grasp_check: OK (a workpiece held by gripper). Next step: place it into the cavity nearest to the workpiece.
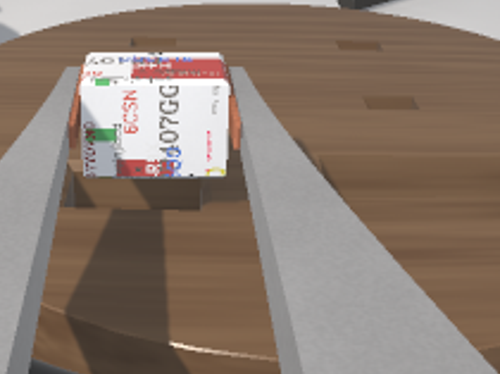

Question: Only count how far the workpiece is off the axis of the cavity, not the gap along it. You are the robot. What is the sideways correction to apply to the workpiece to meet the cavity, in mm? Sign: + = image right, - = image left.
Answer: -4.2 mm
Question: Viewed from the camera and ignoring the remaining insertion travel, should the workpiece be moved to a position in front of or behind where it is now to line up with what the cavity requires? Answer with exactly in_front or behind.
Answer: behind
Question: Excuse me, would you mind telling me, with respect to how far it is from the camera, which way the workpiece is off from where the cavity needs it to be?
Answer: Too near the camera
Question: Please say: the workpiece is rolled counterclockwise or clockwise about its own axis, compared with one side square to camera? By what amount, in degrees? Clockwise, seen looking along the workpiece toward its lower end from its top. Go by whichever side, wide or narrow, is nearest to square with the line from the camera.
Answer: 0°
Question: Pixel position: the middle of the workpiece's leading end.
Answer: (154, 160)
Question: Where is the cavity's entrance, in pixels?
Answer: (134, 183)
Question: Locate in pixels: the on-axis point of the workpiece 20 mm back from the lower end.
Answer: (154, 65)
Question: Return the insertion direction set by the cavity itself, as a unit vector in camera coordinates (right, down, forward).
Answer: [0.00, 0.93, 0.37]
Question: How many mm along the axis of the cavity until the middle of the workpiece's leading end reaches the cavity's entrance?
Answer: 9.1 mm
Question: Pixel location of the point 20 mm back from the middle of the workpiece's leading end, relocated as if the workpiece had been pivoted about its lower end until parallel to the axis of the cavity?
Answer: (154, 65)
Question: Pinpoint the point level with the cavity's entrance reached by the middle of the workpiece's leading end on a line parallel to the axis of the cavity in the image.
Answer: (154, 201)
